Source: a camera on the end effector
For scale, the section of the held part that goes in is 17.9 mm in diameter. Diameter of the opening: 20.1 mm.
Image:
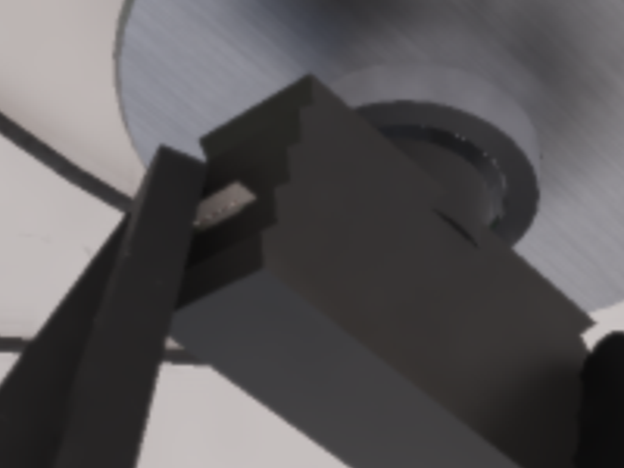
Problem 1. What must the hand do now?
Tilt the held part's rear end 5° right and 2° toward the camera, pivoting on its tip. Shift the held part 1.0 mm away from the camera. Then guide it straight in.
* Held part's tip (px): [412, 192]
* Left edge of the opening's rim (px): [324, 182]
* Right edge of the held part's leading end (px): [488, 205]
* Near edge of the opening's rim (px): [420, 128]
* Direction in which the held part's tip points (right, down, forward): [0.17, -0.66, 0.73]
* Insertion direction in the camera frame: [0.09, -0.64, 0.76]
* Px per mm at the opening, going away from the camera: 6.2
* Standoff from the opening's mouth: 0.9 mm
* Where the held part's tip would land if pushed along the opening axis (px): [413, 186]
